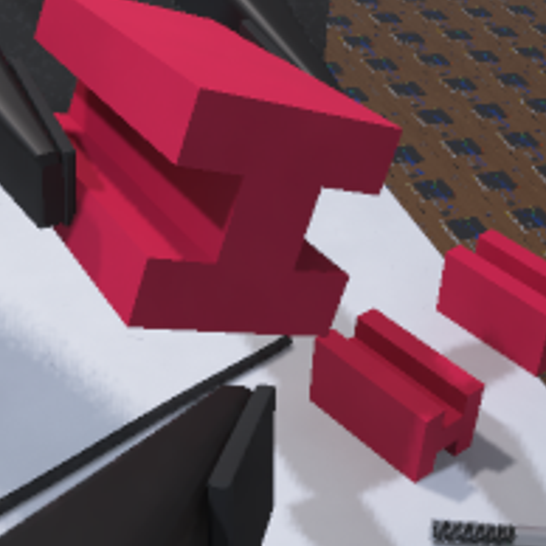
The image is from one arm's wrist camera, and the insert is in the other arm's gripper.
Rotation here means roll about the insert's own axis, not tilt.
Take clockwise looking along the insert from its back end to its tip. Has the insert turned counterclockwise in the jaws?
Yes
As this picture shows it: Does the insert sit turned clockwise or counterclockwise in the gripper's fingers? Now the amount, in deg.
Clockwise, 20°
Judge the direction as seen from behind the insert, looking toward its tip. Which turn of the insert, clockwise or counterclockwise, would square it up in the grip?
Clockwise
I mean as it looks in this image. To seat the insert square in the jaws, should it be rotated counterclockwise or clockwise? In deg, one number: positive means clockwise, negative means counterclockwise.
-20
